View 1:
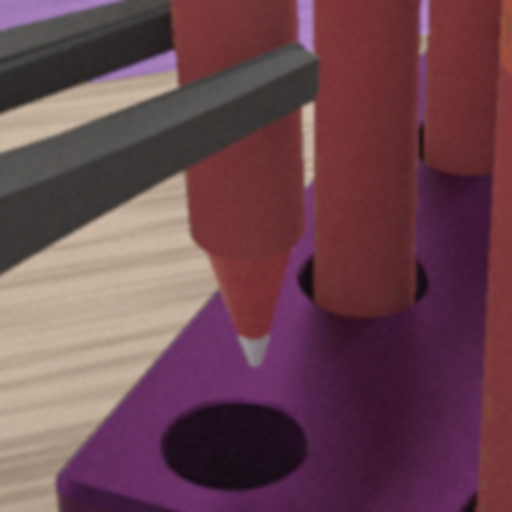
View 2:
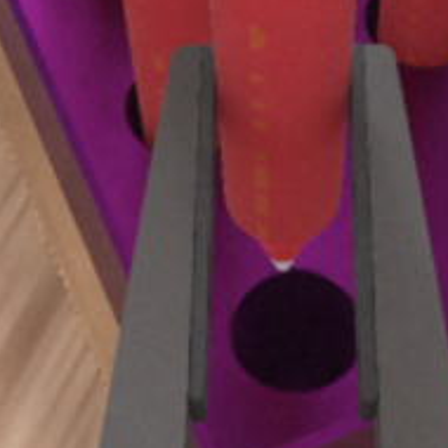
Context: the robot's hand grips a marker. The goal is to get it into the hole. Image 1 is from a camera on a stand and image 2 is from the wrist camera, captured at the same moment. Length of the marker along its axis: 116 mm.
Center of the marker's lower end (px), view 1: [255, 362]
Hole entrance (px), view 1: [236, 443]
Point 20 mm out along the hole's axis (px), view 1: [231, 297]
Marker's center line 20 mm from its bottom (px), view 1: [247, 214]
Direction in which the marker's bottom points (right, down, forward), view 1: [-0.06, 0.79, 0.60]
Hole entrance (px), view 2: [296, 328]
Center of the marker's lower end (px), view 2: [282, 265]
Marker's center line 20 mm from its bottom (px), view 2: [282, 184]
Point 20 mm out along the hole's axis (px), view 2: [298, 252]
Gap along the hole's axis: 8.0 mm
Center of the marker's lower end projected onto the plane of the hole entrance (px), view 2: [282, 295]
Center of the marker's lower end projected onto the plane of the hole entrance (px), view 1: [257, 419]
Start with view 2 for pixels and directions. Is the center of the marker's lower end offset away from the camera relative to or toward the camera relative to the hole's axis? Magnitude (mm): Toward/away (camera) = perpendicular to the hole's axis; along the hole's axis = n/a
4.4 mm away
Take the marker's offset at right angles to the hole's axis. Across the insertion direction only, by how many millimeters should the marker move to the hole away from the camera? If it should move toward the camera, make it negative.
-4.4 mm
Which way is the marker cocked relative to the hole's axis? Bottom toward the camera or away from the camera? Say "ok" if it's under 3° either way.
ok
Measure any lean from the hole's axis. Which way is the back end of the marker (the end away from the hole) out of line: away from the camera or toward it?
Toward it
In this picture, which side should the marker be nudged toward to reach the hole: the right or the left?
It should be nudged toward the right.
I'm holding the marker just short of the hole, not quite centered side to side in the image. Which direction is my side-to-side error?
Leftward.
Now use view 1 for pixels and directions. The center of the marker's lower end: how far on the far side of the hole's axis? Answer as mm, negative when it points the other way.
+4.1
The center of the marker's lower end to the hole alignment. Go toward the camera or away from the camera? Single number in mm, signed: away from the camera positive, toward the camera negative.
-4.1
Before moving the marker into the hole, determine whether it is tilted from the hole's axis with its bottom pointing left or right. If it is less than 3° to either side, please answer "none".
none
